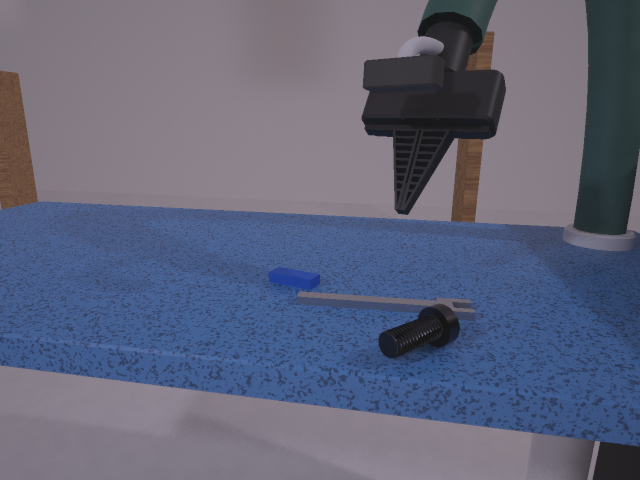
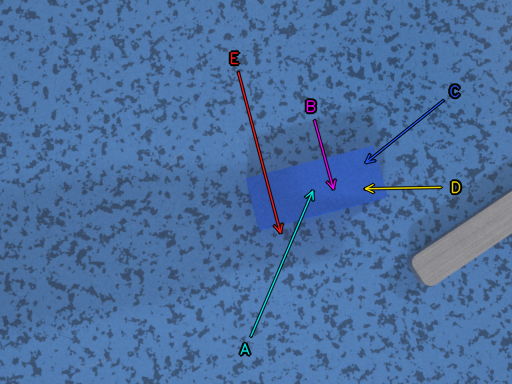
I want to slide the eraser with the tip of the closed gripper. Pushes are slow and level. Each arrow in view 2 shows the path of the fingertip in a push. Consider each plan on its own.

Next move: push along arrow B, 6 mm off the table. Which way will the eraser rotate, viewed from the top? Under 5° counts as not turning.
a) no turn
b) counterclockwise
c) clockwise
c

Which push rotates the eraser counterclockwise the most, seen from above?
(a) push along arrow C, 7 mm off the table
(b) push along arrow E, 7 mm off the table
(b)
